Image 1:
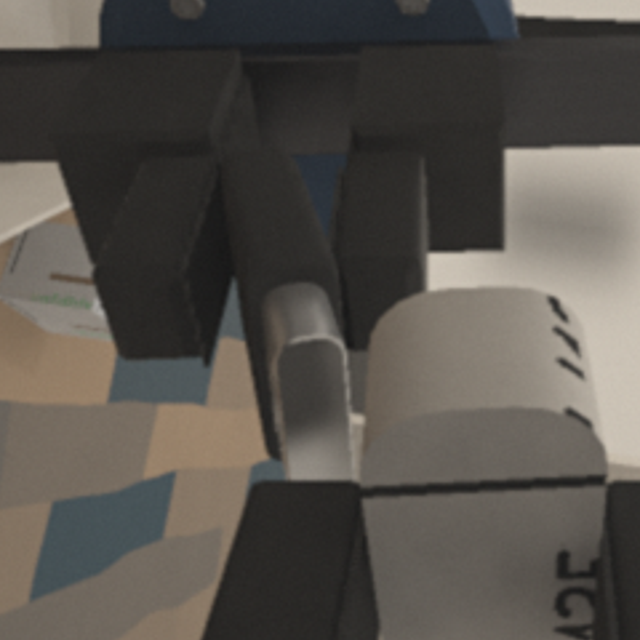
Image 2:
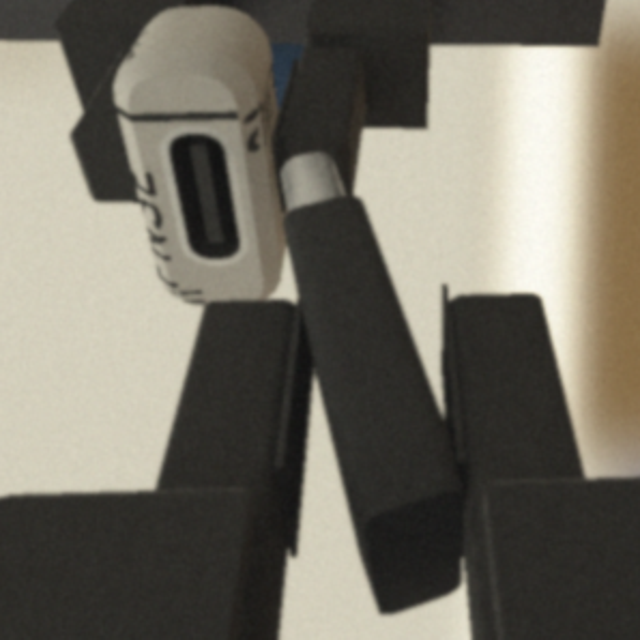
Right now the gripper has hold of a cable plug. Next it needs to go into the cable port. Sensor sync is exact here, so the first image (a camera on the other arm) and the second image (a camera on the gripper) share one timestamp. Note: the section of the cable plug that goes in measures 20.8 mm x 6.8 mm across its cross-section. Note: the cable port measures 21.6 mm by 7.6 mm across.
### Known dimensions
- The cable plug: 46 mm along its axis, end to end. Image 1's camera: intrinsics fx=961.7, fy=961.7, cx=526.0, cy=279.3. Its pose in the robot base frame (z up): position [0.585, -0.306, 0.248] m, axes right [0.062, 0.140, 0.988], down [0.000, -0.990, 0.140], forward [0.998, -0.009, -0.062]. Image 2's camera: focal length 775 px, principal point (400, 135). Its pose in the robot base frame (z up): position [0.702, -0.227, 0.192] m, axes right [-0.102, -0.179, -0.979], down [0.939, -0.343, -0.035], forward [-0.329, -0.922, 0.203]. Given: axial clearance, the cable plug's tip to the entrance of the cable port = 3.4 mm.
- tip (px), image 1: (317, 425)
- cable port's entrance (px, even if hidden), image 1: (472, 446)
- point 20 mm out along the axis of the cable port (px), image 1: (467, 313)
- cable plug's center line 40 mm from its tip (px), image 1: (268, 246)
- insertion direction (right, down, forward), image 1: [0.07, 0.62, -0.78]
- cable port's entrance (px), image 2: (206, 199)
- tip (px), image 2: (314, 210)
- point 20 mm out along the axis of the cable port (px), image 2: (172, 303)
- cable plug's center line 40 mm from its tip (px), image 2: (399, 497)
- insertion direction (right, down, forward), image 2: [-0.02, -0.53, 0.85]
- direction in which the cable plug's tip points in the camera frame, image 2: [-0.29, -0.62, 0.73]
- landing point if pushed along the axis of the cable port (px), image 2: (316, 195)
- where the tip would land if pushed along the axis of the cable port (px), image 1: (313, 452)
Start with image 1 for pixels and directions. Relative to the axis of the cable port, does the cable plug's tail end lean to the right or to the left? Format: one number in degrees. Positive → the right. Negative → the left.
-14
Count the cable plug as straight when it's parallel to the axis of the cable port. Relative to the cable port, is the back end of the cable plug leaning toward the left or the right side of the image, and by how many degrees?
Toward the left side, 14 degrees
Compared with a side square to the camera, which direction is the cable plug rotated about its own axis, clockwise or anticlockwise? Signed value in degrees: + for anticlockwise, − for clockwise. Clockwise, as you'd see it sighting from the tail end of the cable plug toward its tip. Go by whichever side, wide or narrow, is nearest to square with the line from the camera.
7
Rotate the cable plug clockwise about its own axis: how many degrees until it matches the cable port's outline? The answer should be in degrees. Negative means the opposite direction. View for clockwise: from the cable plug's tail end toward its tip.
3
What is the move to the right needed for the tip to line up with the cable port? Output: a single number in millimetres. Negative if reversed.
15.2
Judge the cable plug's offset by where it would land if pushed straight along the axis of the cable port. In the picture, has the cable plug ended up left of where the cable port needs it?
Yes
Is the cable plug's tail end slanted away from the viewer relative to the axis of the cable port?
yes
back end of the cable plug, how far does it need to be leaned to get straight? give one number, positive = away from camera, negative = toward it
-10°
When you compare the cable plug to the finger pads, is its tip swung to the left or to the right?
right
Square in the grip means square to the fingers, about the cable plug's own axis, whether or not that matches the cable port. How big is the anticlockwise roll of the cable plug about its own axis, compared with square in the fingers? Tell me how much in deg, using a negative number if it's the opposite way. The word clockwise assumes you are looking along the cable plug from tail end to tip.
2
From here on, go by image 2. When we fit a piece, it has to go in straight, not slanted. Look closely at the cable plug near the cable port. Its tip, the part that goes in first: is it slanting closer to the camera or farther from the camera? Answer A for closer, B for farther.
A
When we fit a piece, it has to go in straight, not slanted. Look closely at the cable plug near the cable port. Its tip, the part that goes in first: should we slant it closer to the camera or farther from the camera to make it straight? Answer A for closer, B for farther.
B
